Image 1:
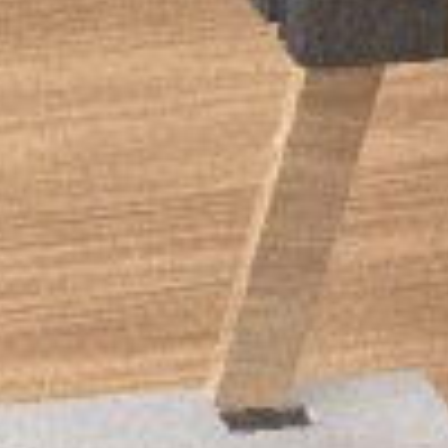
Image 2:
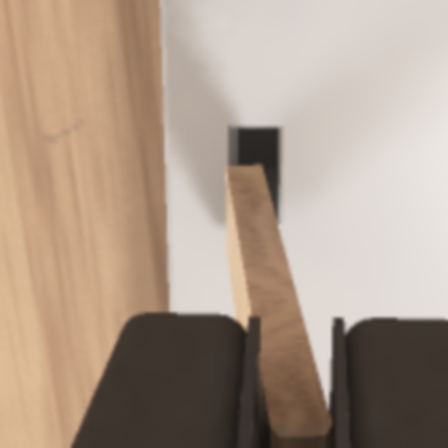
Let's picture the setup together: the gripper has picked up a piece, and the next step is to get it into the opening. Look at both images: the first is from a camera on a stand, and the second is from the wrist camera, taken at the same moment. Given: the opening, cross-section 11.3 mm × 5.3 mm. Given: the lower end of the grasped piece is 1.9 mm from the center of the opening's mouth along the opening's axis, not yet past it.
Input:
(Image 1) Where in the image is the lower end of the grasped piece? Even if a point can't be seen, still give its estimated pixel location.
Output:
[244, 402]

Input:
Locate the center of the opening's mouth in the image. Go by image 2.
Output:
[255, 175]

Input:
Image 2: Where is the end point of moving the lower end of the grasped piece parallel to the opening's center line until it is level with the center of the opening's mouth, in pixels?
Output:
[244, 199]

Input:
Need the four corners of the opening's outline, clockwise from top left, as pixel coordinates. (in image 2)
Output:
[231, 128], [279, 129], [278, 220], [231, 219]

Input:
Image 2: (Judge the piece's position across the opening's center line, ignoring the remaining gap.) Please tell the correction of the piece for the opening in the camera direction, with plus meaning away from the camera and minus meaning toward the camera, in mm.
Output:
-3.2 mm

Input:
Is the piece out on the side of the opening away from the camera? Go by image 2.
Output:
Yes

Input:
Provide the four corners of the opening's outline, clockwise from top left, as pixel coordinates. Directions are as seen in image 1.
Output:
[220, 412], [305, 405], [318, 424], [232, 431]

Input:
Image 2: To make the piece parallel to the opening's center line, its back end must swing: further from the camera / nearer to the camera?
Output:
further

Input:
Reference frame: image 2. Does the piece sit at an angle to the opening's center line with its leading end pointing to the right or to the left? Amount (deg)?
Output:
left, 5°

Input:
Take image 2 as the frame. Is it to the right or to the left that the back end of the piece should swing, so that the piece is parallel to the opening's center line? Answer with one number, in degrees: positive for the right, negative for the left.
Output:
-5

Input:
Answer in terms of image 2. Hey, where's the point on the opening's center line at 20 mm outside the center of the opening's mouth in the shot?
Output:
[247, 259]

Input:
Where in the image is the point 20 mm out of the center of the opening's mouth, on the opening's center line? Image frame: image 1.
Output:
[279, 275]

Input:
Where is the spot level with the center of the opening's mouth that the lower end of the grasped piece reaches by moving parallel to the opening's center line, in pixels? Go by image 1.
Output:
[243, 416]

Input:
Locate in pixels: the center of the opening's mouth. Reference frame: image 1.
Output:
[269, 418]

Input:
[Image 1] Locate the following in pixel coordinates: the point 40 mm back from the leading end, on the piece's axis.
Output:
[322, 127]

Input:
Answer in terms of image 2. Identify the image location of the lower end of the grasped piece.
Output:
[243, 207]
